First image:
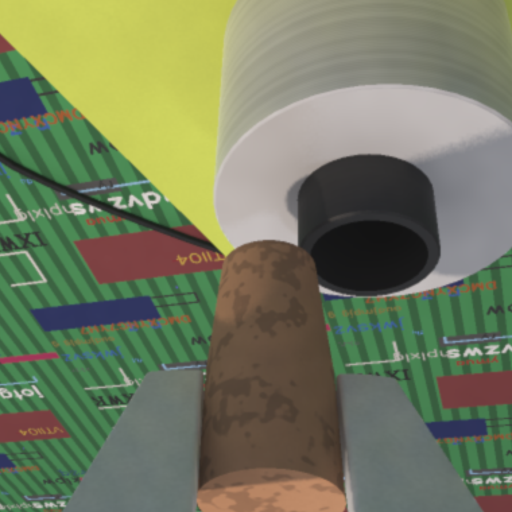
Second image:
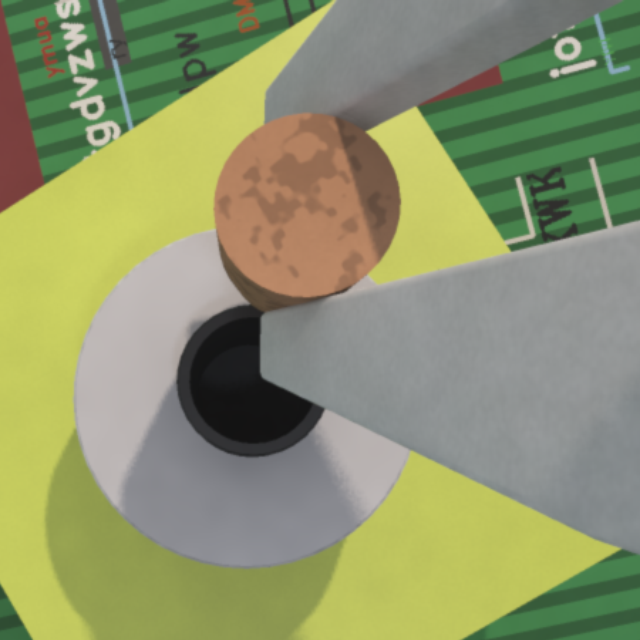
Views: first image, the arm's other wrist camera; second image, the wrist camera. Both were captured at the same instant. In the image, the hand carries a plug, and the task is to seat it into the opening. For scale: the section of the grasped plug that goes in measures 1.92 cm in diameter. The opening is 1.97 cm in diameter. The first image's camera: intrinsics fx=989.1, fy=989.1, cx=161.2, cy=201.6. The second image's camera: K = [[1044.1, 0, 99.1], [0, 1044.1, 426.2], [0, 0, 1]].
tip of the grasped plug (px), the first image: x=268, y=269
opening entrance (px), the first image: x=368, y=257
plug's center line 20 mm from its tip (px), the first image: x=269, y=374
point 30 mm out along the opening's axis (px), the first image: x=378, y=416
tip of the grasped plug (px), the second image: x=283, y=264
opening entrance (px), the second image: x=253, y=380
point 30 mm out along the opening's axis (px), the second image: x=257, y=362
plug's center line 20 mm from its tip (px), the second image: x=293, y=239
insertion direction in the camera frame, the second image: [0.13, 0.03, 0.99]
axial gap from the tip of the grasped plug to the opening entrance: 6 mm
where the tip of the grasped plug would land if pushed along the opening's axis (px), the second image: x=281, y=272
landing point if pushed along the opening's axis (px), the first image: x=269, y=239
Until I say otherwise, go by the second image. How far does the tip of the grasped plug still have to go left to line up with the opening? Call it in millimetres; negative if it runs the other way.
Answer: 4
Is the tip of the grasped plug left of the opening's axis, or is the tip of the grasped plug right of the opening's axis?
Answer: right
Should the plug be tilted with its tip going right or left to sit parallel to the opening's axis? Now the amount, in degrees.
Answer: 0.8 degrees right
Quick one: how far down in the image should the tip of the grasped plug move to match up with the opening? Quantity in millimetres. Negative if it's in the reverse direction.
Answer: 17
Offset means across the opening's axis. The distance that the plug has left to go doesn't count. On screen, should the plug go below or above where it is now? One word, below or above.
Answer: below
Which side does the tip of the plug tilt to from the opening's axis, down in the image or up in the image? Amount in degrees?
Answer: 1.3 degrees up
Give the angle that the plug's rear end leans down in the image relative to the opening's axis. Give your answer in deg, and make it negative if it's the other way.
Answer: 1.3
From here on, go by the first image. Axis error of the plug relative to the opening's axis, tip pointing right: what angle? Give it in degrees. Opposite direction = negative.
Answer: -1.3
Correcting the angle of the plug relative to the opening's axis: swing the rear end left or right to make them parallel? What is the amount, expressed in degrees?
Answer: 1.3 degrees left
